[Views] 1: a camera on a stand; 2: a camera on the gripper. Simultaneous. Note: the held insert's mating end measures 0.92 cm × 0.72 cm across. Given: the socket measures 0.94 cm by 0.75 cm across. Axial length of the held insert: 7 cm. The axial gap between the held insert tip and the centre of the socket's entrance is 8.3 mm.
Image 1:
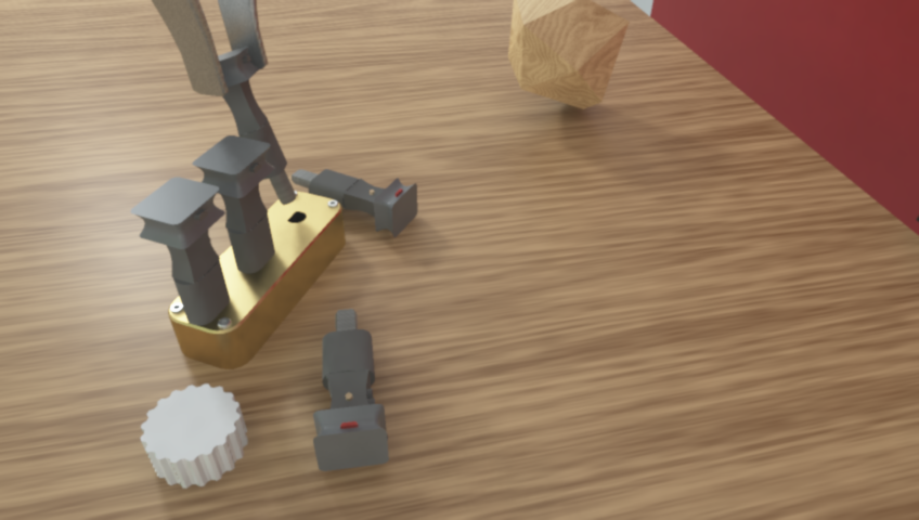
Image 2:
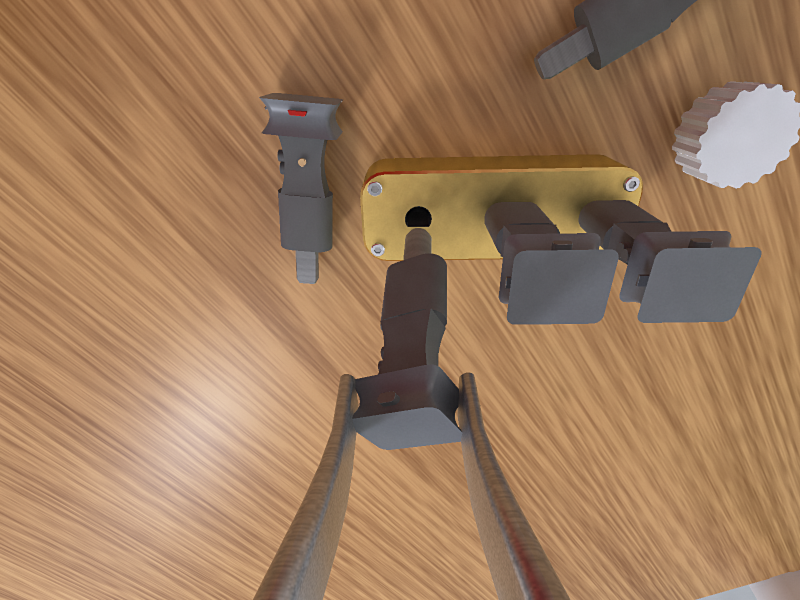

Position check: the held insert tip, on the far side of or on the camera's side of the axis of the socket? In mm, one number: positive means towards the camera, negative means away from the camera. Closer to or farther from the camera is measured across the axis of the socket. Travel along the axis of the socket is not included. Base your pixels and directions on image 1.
-1.9
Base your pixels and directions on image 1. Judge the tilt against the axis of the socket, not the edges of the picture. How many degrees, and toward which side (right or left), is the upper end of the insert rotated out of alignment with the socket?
14° to the left
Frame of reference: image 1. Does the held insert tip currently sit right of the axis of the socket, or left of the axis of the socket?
Left
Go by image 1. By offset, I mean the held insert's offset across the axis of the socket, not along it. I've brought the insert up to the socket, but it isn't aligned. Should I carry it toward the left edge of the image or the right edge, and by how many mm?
The right edge, 2.4 mm
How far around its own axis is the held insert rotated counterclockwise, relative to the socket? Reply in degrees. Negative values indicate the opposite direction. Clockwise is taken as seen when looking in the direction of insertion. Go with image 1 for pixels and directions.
26
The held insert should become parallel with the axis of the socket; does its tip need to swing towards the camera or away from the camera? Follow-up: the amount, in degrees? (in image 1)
Away, 17°
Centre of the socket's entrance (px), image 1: (296, 217)
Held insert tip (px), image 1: (288, 201)
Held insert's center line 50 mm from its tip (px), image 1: (242, 102)
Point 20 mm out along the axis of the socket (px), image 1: (290, 182)
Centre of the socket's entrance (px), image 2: (418, 219)
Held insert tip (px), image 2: (418, 235)
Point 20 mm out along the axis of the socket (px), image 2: (420, 240)
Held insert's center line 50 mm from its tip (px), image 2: (410, 359)
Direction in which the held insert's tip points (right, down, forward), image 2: [0.07, -0.78, 0.62]
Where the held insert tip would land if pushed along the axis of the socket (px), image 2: (417, 227)
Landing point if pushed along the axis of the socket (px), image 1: (291, 215)
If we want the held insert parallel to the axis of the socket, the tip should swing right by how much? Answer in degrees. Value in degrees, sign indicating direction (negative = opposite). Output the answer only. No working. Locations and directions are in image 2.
-6
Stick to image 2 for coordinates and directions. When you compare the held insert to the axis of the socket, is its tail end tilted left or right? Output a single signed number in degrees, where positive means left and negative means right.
6
